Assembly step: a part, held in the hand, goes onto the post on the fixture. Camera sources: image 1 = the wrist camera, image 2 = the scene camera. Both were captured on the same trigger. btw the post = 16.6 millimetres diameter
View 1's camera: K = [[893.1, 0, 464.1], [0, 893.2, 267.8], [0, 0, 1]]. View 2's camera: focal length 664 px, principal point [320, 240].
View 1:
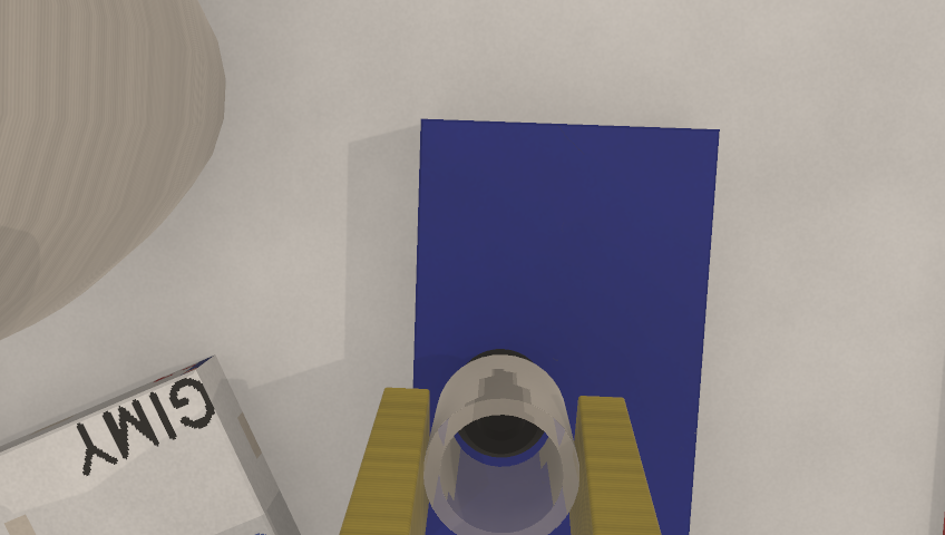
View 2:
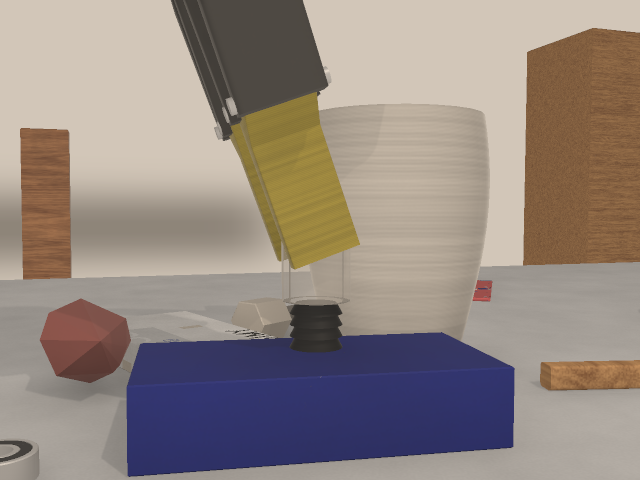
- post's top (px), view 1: [500, 416]
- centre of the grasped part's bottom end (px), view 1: [501, 417]
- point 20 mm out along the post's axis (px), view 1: [501, 458]
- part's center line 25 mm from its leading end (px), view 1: [501, 472]
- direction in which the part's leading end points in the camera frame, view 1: [0.04, -0.14, 0.99]
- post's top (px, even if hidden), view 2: [316, 302]
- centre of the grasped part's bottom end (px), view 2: [316, 300]
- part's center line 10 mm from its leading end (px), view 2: [316, 268]
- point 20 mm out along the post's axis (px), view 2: [316, 238]
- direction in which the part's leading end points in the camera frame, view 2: [0.00, 1.00, 0.05]
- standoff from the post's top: 0.6 mm
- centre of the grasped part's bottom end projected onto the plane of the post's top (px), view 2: [316, 302]
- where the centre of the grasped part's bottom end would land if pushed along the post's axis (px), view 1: [501, 416]
